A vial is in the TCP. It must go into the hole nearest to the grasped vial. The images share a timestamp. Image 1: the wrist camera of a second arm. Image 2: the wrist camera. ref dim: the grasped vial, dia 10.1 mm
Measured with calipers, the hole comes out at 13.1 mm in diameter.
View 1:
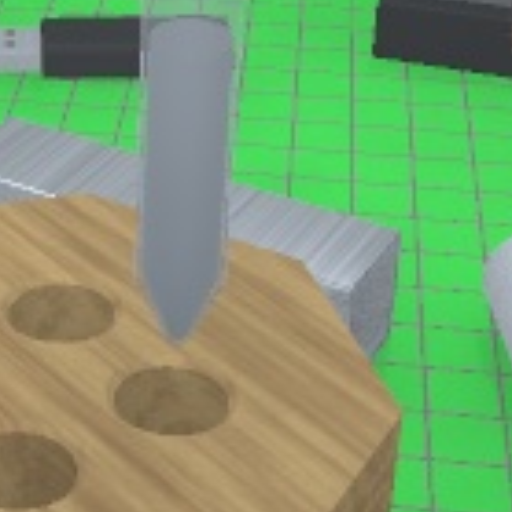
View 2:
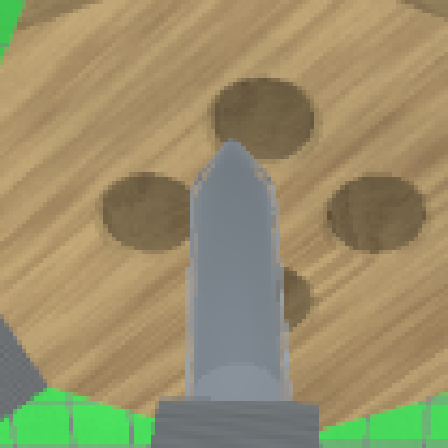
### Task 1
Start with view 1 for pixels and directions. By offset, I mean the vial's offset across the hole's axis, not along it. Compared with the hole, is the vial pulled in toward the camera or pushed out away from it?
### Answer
Pushed out
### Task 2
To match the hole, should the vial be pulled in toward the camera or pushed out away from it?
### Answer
Pulled in
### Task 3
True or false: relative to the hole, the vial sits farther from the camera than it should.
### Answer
True
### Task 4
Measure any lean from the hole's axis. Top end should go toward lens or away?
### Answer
away
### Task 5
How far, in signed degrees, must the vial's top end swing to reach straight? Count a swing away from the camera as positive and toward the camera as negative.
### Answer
+4°
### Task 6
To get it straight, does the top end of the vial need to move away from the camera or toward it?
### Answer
Away
